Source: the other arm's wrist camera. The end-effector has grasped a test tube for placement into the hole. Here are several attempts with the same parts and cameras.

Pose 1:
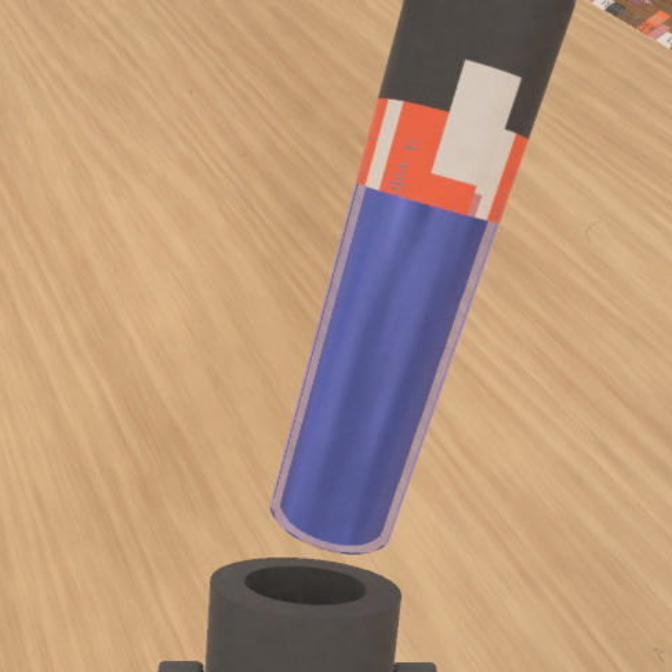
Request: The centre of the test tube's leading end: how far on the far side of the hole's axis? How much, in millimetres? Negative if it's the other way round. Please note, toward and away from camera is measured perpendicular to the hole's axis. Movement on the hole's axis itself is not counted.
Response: -4.0
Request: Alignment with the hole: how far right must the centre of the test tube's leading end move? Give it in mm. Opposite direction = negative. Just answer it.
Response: -3.1
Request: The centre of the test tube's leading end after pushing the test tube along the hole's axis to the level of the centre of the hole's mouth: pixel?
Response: (322, 592)

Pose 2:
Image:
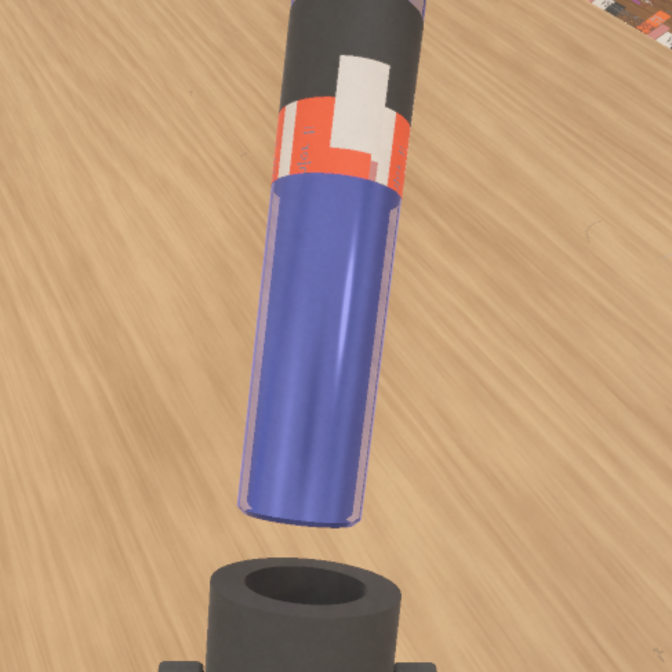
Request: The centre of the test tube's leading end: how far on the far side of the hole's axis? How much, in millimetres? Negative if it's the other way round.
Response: -5.1
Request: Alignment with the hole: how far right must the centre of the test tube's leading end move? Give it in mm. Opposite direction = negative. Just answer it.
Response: 2.2
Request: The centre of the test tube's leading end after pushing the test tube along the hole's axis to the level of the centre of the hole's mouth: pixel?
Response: (292, 592)

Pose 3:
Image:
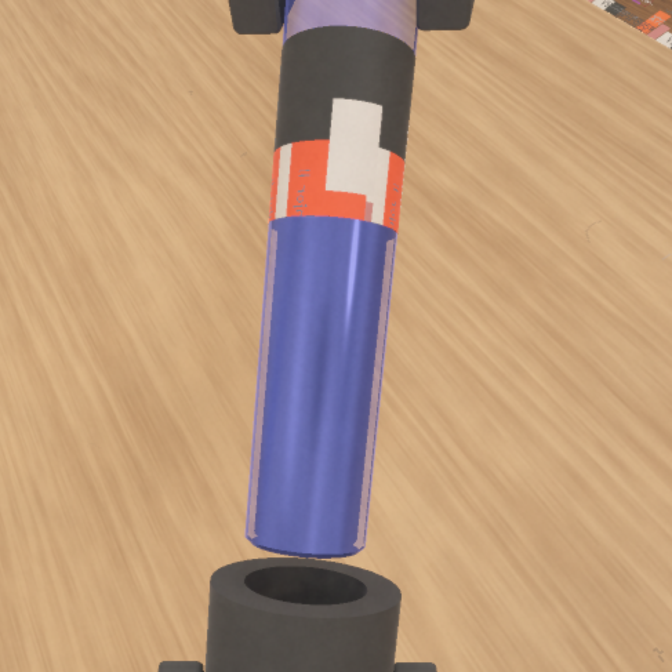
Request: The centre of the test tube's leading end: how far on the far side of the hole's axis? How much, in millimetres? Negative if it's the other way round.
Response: -1.7
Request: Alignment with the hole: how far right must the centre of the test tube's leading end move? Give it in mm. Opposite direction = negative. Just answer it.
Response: 0.8
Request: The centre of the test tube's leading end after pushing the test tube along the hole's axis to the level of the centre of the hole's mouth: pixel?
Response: (301, 586)

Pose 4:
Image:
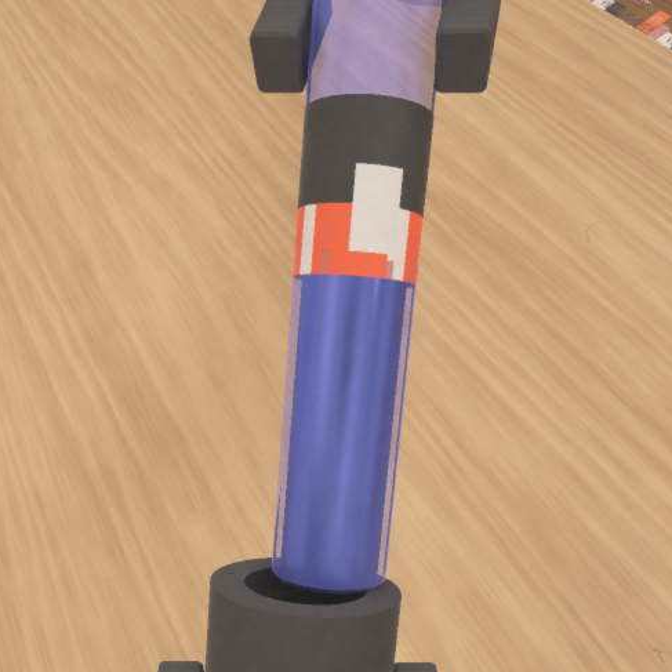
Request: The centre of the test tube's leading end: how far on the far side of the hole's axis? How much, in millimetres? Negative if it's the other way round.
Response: 5.0
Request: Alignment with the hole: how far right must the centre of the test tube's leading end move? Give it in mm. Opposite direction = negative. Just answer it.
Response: -3.9
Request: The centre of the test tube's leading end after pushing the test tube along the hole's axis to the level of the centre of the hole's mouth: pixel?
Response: (327, 577)

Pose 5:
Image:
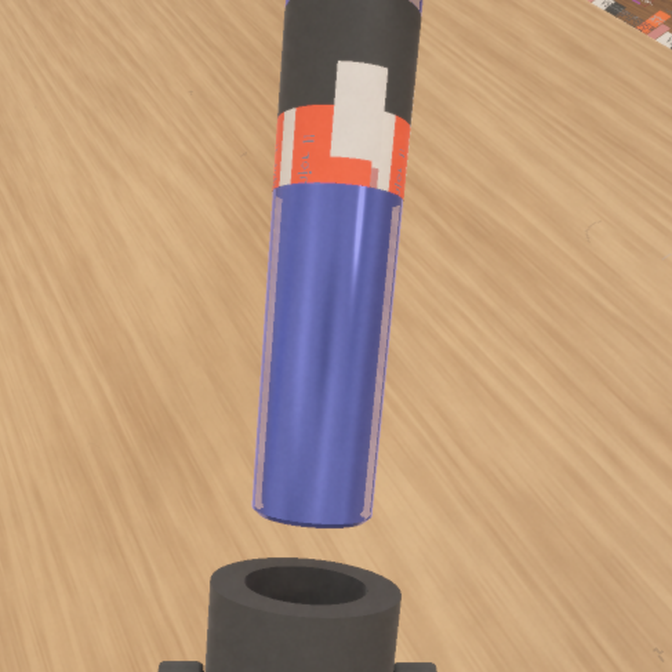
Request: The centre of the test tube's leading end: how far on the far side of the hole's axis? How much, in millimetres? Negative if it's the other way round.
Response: 0.0
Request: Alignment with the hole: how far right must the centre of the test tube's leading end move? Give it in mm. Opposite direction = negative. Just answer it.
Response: 0.0
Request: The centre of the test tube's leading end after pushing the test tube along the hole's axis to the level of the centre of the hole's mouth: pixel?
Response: (305, 584)

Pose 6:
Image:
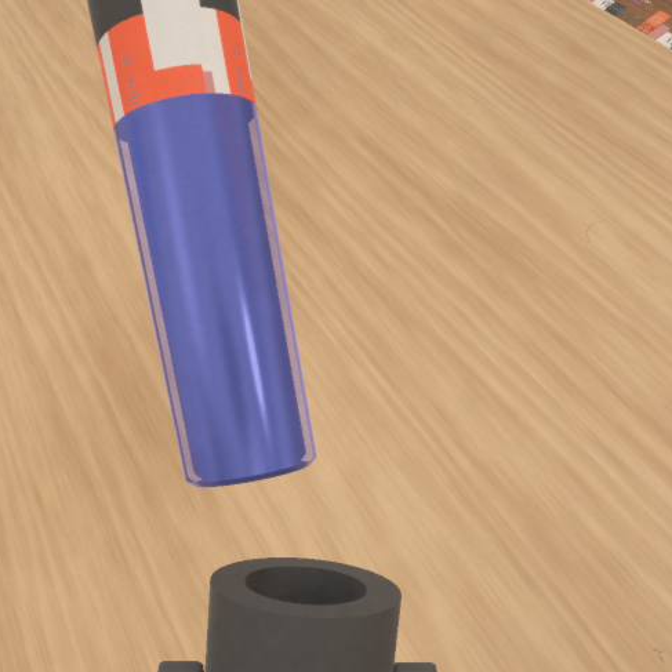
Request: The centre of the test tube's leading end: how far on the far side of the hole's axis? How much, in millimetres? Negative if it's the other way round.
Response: -11.3
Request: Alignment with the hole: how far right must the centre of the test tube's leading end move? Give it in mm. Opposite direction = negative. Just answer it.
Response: 10.3
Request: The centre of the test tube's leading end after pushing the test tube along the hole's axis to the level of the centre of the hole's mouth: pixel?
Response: (243, 600)

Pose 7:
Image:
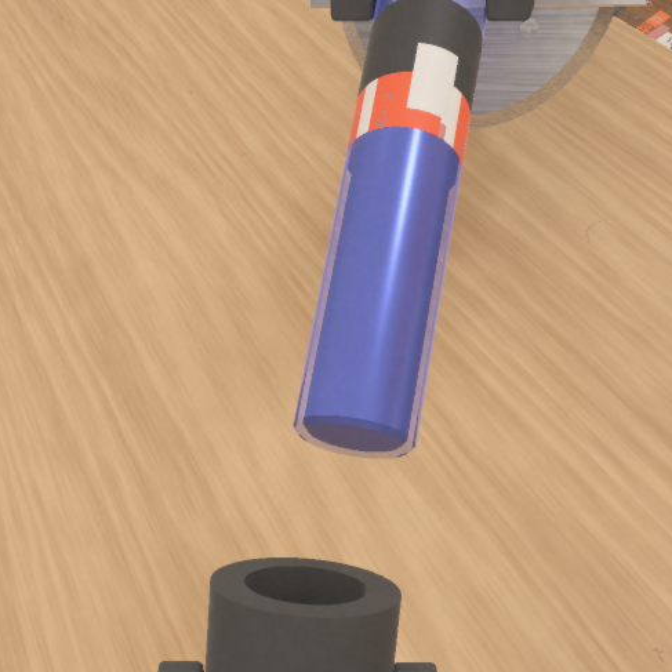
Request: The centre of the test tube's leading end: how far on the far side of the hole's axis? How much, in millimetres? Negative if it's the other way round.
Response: -1.5
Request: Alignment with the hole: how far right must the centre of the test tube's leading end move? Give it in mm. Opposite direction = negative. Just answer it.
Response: -6.0
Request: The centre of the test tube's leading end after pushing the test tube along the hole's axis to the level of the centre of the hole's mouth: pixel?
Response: (339, 589)

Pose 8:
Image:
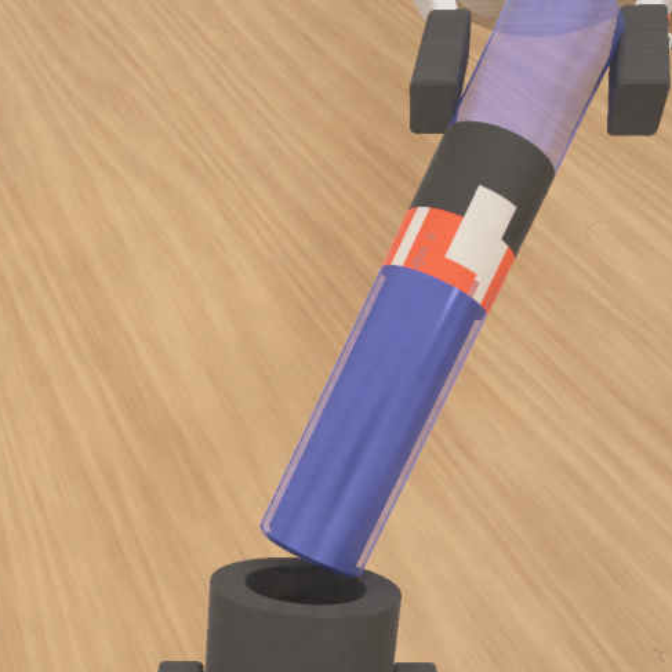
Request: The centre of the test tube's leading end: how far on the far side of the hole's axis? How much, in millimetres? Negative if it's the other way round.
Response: 7.1
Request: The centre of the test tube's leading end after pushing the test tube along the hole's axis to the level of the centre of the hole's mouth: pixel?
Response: (306, 572)
